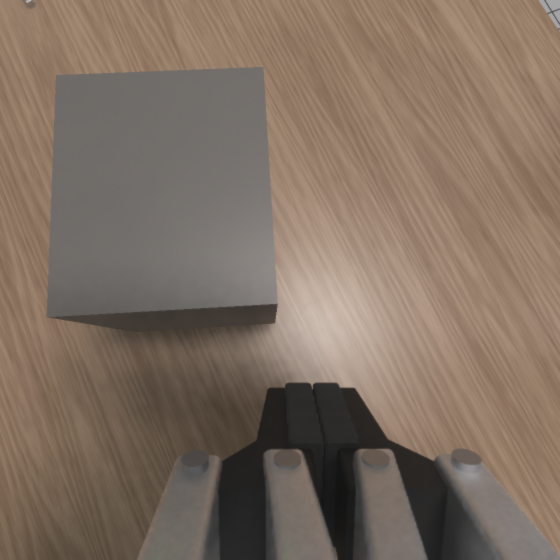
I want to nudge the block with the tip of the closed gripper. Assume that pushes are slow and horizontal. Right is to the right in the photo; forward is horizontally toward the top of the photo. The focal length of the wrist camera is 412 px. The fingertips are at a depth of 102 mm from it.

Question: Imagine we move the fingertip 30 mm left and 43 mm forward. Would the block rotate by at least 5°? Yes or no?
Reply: No

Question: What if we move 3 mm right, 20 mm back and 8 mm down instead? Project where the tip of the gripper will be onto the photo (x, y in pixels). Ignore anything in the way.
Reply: (319, 503)

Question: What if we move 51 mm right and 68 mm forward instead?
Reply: (488, 170)

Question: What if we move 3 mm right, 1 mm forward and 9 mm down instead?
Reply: (318, 416)

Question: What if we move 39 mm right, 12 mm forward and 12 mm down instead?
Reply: (442, 374)

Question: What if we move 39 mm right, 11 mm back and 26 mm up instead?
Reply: (536, 514)
